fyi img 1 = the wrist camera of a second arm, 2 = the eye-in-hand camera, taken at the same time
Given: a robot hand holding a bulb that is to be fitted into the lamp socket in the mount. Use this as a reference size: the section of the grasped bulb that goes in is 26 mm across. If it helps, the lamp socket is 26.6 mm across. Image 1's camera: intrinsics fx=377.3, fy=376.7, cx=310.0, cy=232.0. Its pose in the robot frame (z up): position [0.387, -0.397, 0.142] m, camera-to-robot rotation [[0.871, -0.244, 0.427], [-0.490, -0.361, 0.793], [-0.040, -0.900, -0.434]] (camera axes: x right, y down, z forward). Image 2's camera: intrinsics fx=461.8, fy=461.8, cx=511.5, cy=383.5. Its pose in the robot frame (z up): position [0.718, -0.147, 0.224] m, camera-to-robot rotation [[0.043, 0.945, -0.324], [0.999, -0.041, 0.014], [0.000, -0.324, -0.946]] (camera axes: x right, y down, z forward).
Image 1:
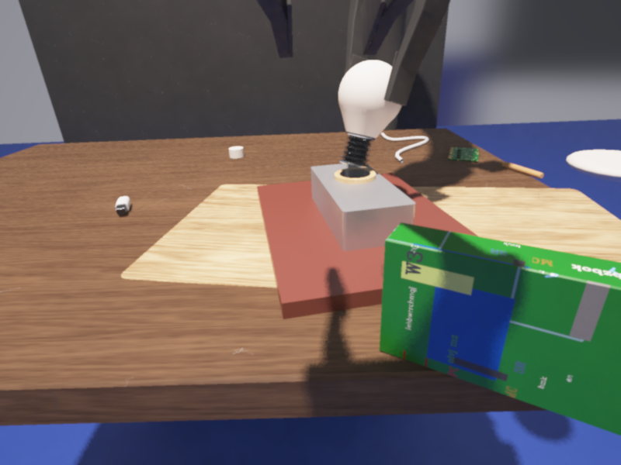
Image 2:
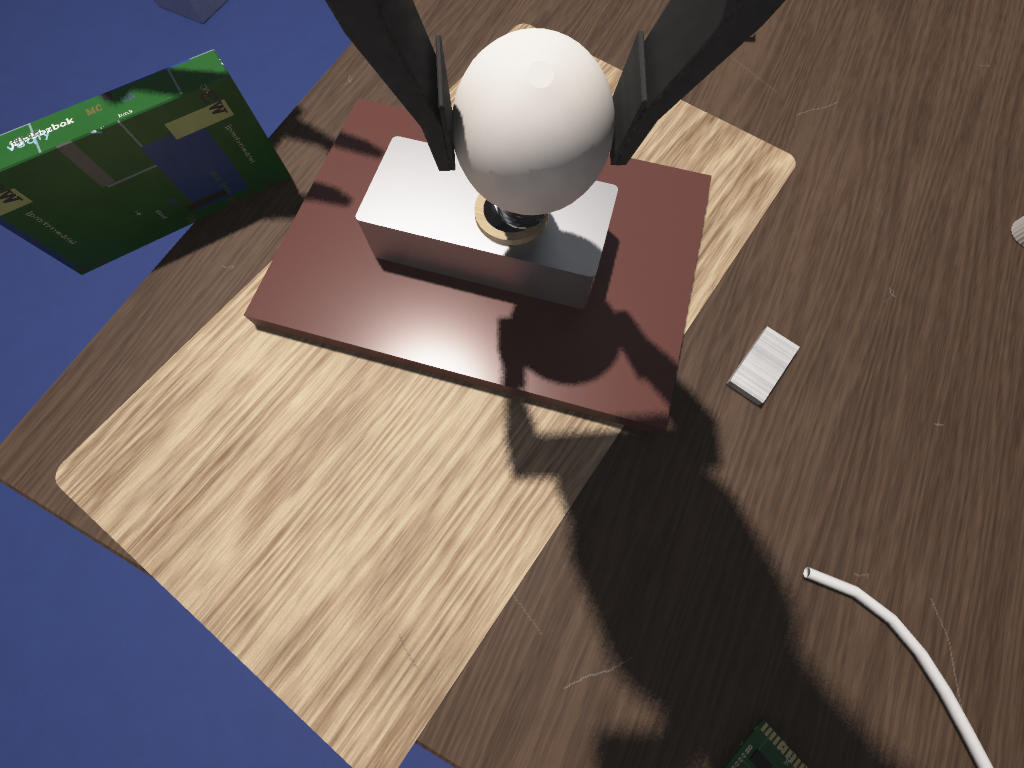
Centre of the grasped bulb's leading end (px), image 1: (353, 165)
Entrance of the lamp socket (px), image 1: (355, 173)
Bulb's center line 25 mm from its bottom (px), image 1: (360, 135)
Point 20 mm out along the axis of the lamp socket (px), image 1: (355, 150)
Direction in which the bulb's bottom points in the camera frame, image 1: [-0.21, 0.94, 0.27]
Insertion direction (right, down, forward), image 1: [0.04, 0.90, 0.43]
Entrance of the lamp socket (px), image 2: (511, 208)
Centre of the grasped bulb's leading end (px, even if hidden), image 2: (522, 202)
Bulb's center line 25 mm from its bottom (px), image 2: (526, 176)
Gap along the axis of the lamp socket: 0.61 cm
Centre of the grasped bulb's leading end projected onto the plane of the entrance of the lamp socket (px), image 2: (522, 211)
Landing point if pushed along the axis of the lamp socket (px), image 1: (353, 171)
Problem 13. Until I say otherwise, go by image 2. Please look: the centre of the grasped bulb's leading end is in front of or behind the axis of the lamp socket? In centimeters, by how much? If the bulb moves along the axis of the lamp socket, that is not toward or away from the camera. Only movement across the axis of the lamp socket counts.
0.15 cm in front
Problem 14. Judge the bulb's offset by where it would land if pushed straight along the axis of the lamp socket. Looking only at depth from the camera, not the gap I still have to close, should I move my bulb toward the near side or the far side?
Toward the far side.
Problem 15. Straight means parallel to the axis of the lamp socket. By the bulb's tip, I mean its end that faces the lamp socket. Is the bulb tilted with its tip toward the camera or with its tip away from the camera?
It's tilted 17° with its tip away from the camera.
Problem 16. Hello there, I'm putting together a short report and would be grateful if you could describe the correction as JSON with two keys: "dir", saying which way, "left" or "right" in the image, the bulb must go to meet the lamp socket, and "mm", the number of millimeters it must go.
{"dir": "left", "mm": 5.0}
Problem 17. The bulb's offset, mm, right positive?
5.0 mm
